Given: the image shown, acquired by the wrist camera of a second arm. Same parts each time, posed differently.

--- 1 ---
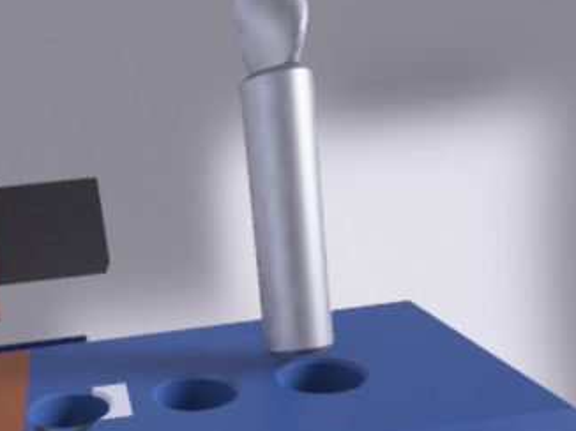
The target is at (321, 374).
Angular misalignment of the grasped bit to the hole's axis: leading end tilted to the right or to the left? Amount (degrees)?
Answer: 6° right

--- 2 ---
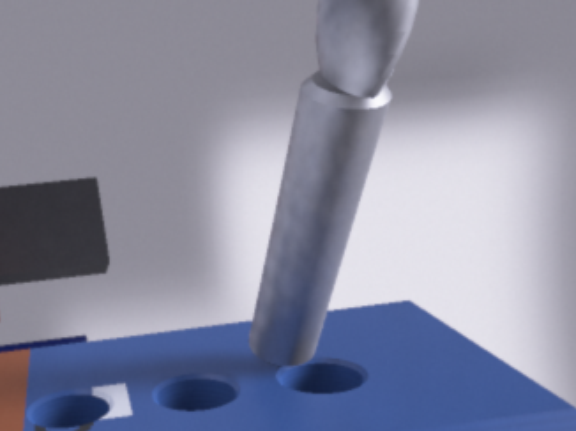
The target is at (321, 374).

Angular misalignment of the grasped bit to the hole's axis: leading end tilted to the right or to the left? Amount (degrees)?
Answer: 11° left

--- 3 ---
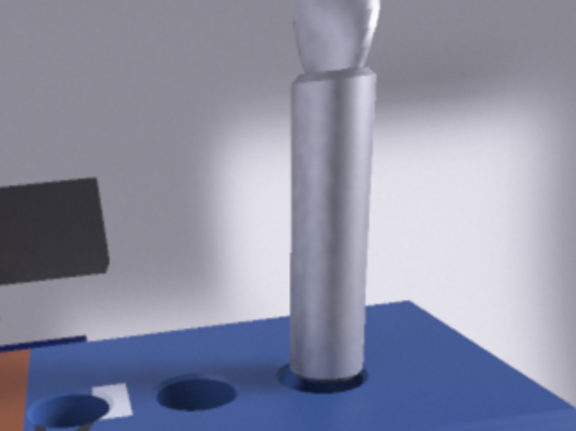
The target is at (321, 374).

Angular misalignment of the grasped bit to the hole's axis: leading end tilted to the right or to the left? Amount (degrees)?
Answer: 0°

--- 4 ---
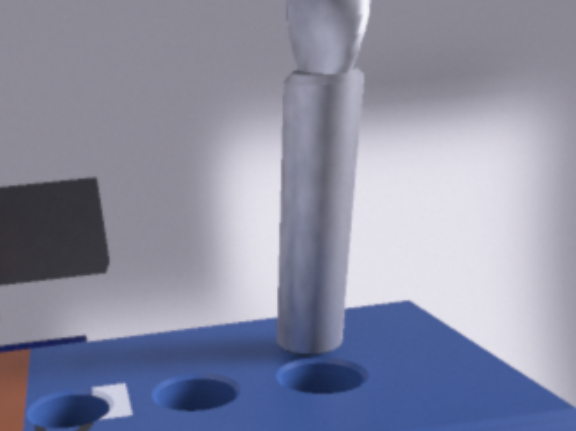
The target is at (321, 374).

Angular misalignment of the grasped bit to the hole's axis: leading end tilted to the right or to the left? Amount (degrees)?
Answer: 2° left

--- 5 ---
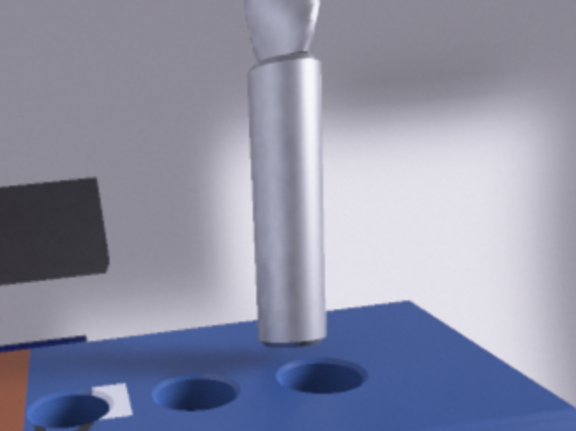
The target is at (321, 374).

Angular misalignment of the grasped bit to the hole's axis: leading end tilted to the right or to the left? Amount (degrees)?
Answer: 2° right

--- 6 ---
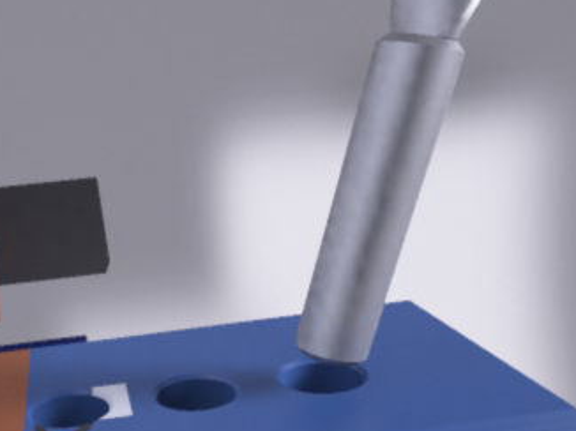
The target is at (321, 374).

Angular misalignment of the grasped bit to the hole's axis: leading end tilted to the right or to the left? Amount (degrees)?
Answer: 14° left

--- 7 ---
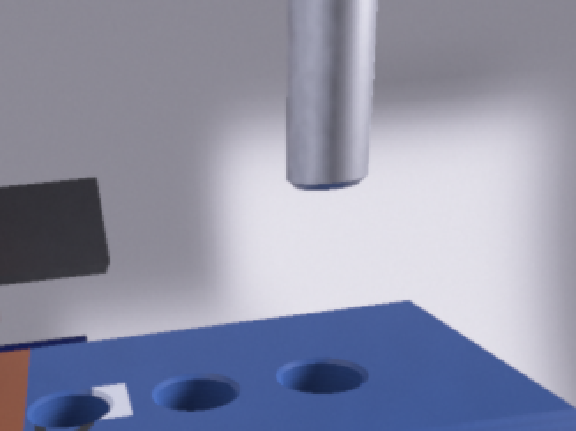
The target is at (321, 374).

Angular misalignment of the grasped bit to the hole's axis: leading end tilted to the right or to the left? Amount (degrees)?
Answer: 0°

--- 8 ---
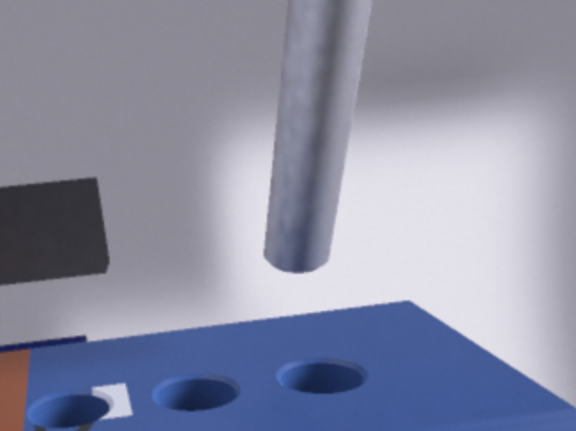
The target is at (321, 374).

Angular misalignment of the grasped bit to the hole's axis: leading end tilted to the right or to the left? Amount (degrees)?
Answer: 6° left
